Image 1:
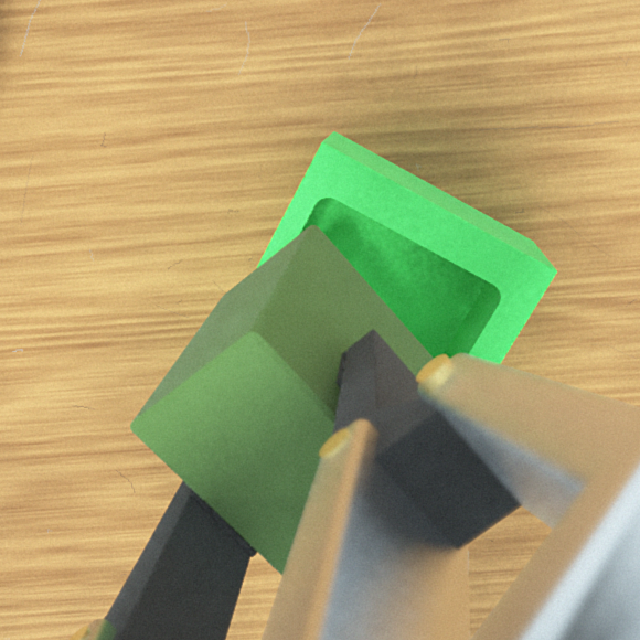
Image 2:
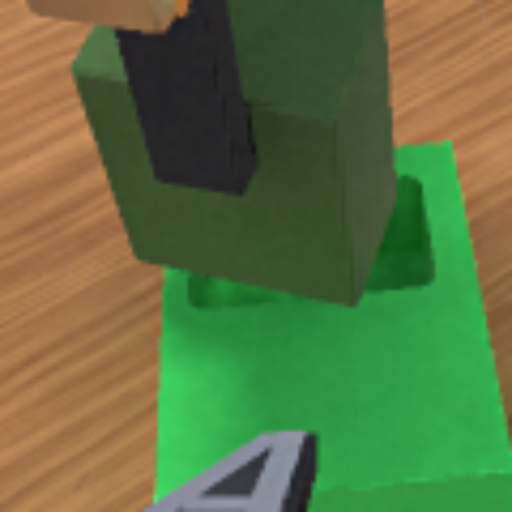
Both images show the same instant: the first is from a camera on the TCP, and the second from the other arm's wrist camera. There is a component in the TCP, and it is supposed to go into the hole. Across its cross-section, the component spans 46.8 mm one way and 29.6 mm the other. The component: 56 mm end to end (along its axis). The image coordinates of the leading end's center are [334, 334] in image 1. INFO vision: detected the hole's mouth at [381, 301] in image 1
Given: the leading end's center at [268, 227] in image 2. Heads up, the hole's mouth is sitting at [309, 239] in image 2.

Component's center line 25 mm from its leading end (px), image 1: [315, 387]
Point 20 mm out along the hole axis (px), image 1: [380, 326]
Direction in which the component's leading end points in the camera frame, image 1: [0.08, -0.37, 0.93]
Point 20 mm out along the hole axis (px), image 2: [300, 170]
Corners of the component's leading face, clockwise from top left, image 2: [189, 155], [394, 196], [354, 306], [138, 259]
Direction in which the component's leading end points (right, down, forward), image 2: [0.02, 0.61, 0.80]
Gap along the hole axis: 13.4 mm
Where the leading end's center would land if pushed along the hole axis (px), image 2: [275, 272]
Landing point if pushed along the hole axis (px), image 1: [338, 317]
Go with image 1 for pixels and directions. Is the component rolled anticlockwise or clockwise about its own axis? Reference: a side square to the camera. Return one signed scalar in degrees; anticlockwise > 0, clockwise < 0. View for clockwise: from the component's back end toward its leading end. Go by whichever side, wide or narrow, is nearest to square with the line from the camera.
-31.6
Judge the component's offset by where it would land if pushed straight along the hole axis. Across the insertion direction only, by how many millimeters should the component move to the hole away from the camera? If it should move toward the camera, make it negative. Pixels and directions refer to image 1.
-5.7 mm
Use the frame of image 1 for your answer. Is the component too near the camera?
No
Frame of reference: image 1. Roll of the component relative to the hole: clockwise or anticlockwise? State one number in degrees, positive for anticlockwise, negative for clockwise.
-21.9
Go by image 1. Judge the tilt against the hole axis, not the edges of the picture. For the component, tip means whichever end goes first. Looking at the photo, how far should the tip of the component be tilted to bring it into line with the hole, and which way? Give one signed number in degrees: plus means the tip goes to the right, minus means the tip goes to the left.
-3.2°
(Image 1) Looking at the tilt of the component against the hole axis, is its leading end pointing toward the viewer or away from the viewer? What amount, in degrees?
7.8 degrees toward
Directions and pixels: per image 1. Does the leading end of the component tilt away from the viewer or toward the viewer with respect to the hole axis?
Toward
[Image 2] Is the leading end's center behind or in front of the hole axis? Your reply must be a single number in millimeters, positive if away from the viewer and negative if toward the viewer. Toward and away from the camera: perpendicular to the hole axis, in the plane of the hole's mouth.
-8.2
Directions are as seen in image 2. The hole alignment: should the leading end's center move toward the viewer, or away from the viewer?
Away
